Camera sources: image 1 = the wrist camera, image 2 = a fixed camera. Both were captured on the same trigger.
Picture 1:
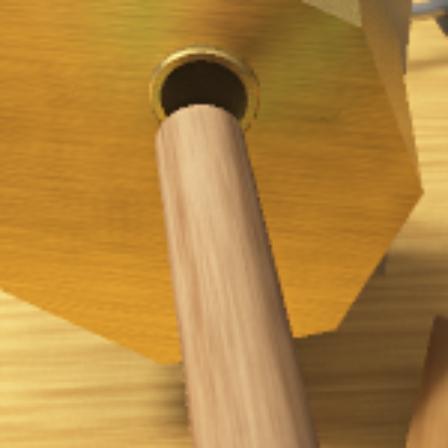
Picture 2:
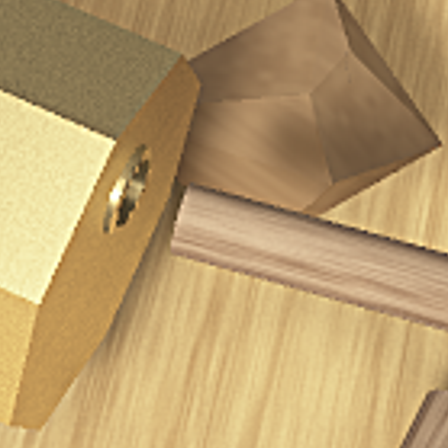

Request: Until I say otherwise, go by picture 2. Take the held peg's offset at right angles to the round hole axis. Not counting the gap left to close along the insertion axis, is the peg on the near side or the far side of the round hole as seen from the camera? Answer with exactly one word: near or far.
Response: far
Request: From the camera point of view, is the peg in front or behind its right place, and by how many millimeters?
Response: Behind, 1 mm
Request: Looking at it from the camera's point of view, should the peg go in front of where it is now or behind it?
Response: front
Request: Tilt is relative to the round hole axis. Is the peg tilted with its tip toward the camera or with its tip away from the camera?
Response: It's tilted 4° with its tip toward the camera.
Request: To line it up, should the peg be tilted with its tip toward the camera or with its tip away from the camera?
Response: Tilt it 4° with its tip away from the camera.
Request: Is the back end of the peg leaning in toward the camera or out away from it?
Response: away
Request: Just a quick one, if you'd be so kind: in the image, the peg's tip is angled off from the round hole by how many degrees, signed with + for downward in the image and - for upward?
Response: +9°
